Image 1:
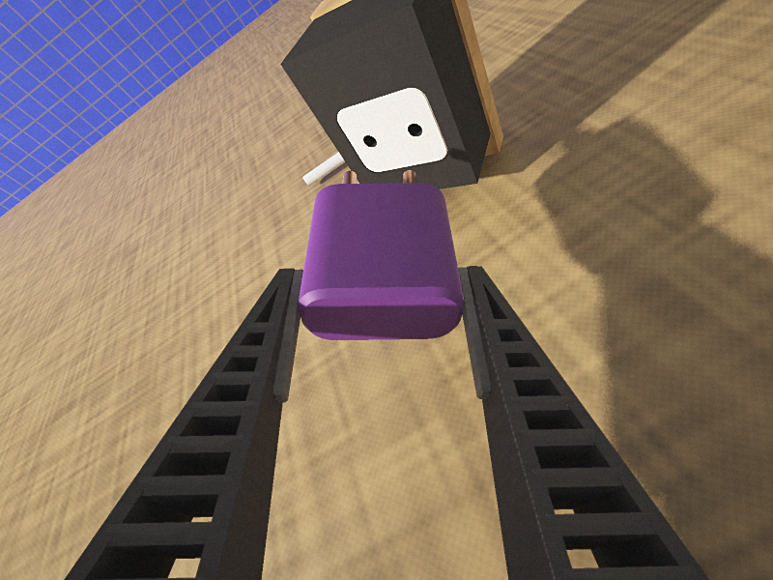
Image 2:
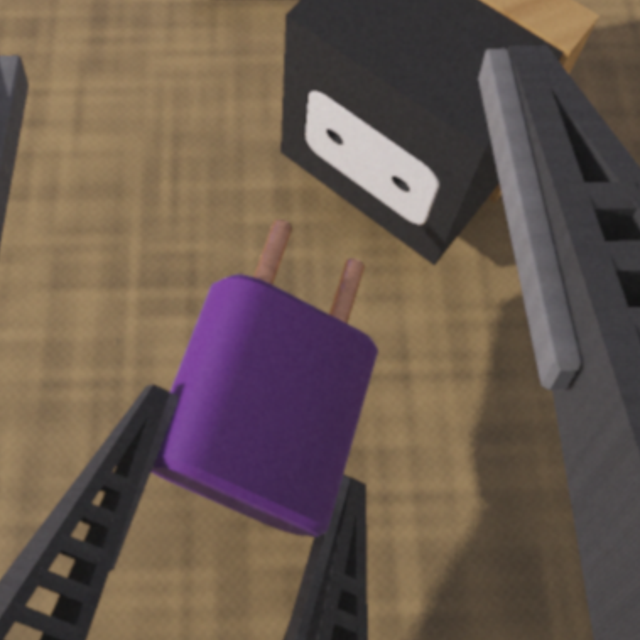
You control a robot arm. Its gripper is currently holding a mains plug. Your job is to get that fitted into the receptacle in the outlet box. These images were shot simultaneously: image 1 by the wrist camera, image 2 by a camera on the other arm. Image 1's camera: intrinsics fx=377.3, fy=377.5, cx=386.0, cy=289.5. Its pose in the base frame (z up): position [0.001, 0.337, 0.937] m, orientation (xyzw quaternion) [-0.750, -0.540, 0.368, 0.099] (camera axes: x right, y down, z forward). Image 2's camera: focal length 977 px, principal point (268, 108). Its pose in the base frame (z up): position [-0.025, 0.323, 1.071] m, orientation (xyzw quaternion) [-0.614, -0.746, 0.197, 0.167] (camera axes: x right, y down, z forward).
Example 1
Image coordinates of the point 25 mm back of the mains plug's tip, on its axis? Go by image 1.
(380, 227)
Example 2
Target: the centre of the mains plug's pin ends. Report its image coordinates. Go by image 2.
(320, 242)
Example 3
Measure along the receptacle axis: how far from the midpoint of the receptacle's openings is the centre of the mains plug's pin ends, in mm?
23.8 mm
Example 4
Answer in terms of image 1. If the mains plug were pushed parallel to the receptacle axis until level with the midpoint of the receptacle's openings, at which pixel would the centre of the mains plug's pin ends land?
(400, 128)
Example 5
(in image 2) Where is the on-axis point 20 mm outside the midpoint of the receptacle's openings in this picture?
(313, 221)
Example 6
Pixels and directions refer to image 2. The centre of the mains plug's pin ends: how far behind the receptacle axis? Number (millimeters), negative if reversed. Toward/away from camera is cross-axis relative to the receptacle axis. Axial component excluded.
-3.1
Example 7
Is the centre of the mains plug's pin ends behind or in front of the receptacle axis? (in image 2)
In front
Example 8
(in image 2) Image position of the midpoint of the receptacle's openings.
(367, 160)
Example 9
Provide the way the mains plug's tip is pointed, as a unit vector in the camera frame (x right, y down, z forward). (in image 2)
[0.32, -0.81, 0.49]
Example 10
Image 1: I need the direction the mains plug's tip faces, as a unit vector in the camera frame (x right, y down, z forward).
[-0.02, -0.77, 0.63]
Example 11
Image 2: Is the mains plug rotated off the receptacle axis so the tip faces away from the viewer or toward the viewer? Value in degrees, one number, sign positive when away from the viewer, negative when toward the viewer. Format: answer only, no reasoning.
6
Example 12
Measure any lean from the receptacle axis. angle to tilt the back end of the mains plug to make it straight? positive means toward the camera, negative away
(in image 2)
-6°
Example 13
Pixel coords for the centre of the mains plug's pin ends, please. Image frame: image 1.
(379, 175)
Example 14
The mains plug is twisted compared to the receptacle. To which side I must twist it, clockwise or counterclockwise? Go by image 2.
Counterclockwise
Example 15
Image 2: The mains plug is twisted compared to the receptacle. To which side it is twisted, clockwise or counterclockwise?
Clockwise
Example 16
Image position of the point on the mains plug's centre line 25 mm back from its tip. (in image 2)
(284, 349)
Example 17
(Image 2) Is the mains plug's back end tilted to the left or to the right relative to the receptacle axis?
Right
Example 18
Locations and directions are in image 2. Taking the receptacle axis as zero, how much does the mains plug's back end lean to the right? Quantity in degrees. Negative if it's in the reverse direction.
20
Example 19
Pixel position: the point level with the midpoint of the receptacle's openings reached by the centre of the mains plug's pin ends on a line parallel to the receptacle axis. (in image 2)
(384, 167)
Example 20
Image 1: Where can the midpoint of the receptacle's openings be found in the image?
(391, 136)
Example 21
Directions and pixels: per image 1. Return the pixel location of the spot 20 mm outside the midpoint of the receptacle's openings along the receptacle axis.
(374, 174)
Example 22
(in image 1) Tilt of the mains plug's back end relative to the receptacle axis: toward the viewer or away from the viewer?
Toward
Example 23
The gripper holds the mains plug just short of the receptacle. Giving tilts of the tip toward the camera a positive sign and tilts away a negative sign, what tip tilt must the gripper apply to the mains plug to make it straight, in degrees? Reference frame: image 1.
+16°
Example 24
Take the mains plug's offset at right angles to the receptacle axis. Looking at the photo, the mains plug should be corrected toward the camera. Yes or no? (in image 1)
No
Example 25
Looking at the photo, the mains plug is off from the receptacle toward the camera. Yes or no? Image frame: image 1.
Yes
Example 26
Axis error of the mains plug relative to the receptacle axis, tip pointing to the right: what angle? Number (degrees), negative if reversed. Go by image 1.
-14
